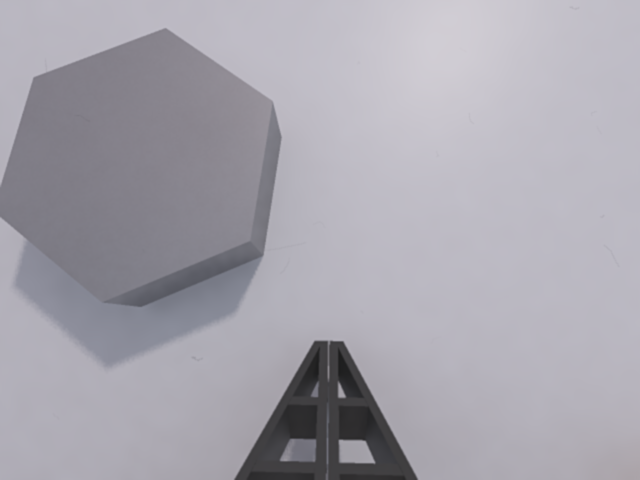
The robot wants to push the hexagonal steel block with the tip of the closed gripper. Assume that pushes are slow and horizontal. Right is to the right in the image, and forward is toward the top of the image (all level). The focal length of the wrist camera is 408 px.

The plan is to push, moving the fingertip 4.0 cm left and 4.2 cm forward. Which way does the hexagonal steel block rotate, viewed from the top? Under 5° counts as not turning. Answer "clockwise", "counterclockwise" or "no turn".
no turn

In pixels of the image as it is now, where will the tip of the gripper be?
(197, 212)

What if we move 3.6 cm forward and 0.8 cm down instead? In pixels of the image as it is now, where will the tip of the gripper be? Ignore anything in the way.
(328, 236)

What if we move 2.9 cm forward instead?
(328, 255)
